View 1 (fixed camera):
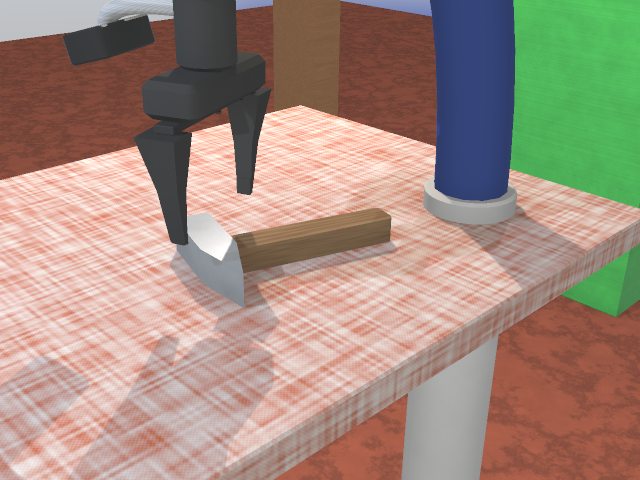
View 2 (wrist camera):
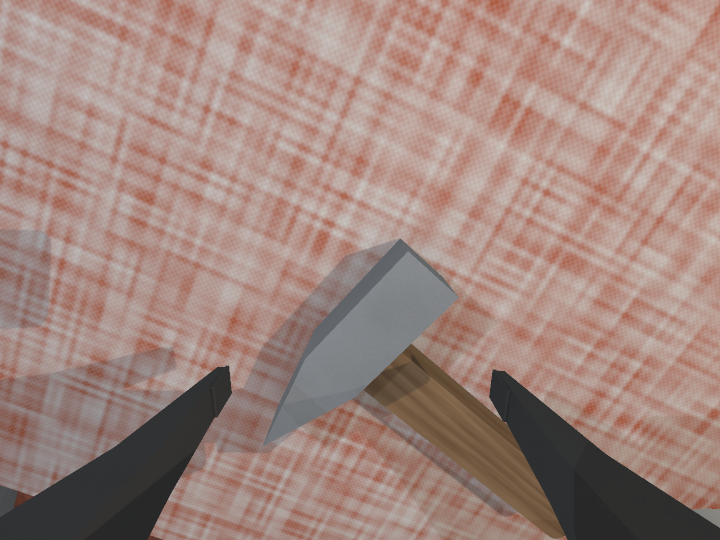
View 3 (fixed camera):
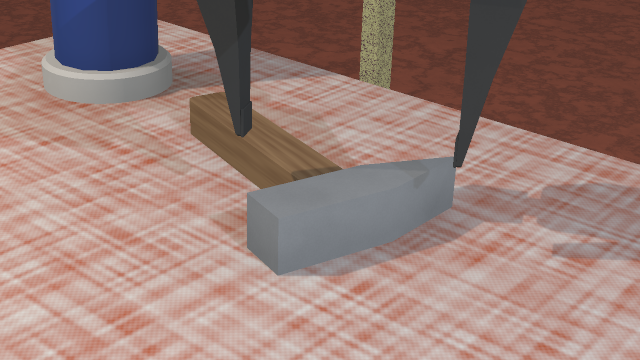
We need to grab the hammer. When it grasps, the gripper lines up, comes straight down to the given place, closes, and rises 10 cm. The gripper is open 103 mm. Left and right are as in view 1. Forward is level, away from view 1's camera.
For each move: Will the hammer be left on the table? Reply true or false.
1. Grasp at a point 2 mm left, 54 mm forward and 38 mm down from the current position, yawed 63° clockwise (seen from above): true
